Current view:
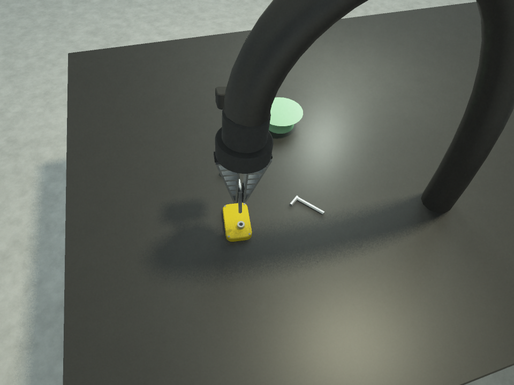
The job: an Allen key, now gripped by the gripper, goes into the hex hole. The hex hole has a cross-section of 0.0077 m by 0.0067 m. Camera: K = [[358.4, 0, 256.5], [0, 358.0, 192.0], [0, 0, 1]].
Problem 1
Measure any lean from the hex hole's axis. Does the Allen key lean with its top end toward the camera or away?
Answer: toward

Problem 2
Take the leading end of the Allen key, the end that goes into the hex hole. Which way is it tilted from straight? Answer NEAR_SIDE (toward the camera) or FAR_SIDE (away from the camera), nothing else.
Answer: FAR_SIDE

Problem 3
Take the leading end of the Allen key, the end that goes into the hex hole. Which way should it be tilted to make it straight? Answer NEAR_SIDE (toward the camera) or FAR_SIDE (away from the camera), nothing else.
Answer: NEAR_SIDE
